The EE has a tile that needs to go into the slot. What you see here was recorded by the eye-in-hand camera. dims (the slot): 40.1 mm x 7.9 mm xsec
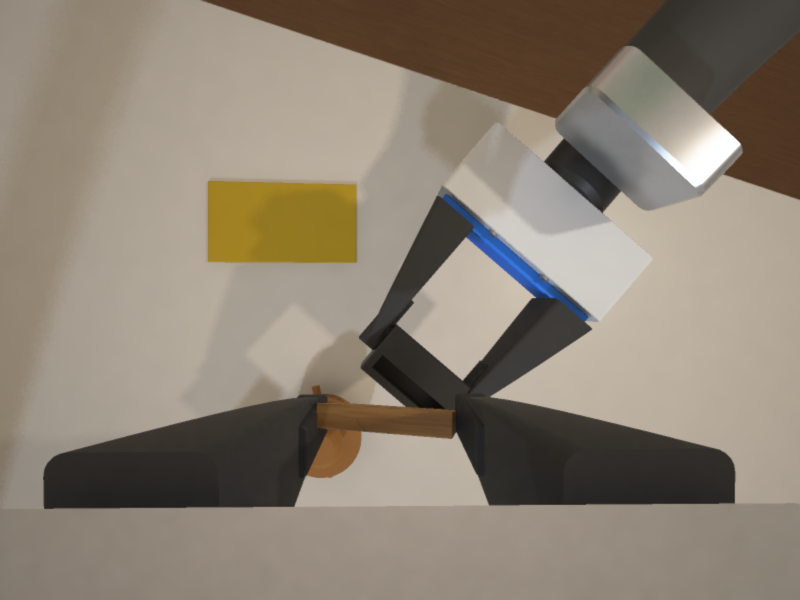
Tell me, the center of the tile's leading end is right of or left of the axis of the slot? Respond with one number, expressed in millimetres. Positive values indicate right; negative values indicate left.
-3

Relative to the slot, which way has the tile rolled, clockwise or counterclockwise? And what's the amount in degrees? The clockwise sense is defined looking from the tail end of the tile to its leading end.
38° counterclockwise

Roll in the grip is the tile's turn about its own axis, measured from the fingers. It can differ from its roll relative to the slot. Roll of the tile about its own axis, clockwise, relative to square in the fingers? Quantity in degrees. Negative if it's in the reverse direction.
4
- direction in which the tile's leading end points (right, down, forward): [0.19, 0.25, 0.95]

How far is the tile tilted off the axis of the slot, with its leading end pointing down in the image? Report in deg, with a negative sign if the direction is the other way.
13
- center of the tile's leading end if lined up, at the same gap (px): (416, 404)

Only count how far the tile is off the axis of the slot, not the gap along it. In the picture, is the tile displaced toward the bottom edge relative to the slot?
Yes
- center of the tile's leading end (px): (407, 416)

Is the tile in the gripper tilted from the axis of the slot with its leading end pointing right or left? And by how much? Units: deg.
14° right

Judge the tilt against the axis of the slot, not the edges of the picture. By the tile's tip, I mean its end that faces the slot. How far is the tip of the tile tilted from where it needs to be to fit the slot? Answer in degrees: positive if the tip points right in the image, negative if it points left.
+14°

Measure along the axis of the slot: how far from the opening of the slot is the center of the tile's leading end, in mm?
Hard to tell when looking along the axis: roughly 32 to 52 mm. A look from the side would settle it.
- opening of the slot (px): (408, 388)
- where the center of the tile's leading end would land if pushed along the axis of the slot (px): (401, 397)
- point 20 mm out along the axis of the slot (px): (412, 396)
